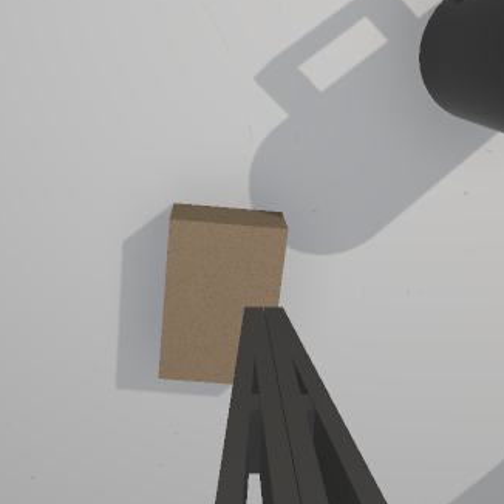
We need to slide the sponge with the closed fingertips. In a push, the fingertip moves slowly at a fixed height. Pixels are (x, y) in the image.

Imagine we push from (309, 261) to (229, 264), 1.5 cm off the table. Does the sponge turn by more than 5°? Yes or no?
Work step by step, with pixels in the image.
In the image, it goes mostly left.
The center of mass is at (220, 294).
The push's line passes above the center of mass.
Pushing left, above the center of mass, turns it counterclockwise.
Answer: Yes
